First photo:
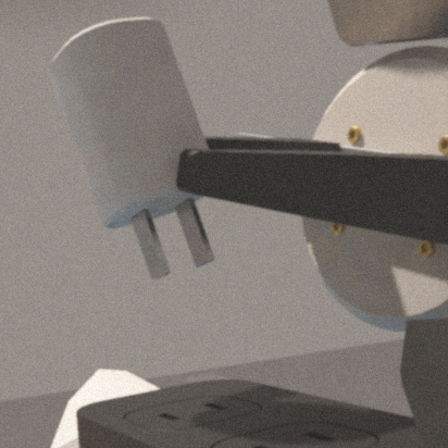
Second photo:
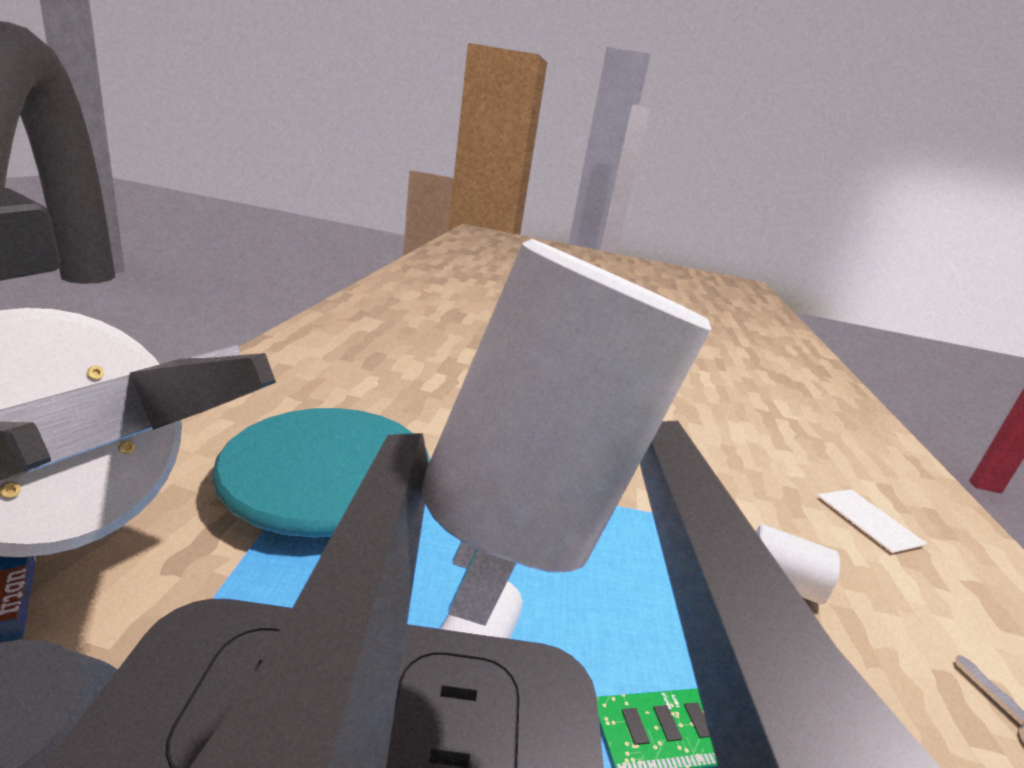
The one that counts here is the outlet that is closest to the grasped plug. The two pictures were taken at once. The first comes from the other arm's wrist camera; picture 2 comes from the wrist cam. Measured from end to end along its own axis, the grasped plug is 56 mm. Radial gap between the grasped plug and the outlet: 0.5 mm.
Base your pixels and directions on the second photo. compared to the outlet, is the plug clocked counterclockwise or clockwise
counterclockwise
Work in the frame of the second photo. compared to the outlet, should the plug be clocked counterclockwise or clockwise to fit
clockwise
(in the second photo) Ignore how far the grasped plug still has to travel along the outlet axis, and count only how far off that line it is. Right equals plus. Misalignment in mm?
-1.6 mm
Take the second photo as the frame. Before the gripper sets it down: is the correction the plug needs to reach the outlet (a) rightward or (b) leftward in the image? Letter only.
a
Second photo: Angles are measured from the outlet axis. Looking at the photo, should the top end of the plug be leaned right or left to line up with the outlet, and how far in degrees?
Left, 14°
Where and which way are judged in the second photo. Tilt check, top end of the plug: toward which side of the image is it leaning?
Right
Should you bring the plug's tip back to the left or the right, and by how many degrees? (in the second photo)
The right, 14°
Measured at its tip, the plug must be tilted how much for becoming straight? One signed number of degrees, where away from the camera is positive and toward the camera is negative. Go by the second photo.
+9°
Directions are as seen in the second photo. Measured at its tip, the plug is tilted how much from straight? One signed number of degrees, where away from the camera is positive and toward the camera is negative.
-9°
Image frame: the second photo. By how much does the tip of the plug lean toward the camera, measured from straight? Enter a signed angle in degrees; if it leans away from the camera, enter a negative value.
9°
